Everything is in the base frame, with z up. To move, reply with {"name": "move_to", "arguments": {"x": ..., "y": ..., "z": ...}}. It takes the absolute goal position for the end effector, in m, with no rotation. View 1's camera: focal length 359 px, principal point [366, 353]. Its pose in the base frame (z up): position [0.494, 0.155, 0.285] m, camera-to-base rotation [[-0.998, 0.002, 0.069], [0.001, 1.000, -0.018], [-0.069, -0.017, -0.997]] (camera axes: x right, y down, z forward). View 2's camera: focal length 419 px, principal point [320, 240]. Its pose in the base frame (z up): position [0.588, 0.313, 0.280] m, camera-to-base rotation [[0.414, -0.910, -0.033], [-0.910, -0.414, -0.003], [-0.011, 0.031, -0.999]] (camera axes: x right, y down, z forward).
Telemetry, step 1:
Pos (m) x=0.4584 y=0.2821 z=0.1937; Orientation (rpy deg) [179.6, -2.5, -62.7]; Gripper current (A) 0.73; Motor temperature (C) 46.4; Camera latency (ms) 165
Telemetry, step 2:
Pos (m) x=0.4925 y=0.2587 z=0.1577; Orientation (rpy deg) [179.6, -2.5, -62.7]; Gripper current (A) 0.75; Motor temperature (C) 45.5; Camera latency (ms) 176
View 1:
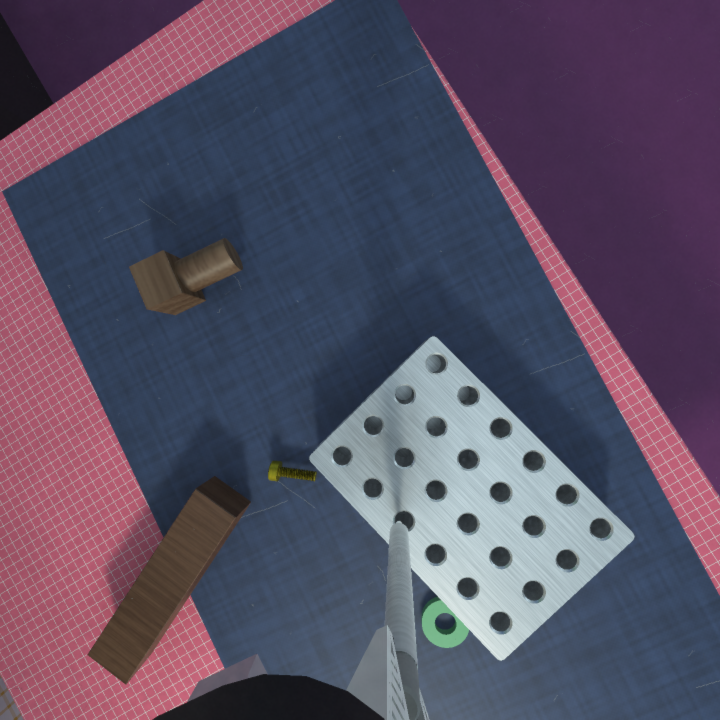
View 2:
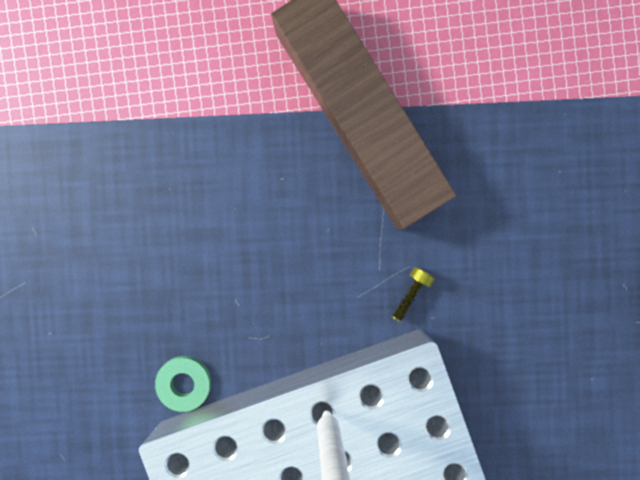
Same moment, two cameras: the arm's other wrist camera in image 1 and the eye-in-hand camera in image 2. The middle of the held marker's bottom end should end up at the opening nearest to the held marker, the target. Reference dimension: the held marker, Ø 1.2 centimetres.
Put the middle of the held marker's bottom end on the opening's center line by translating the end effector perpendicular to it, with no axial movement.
{"name": "move_to", "arguments": {"x": 0.4890, "y": 0.2596, "z": 0.1577}}
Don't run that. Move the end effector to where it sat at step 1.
{"name": "move_to", "arguments": {"x": 0.4584, "y": 0.2821, "z": 0.1937}}
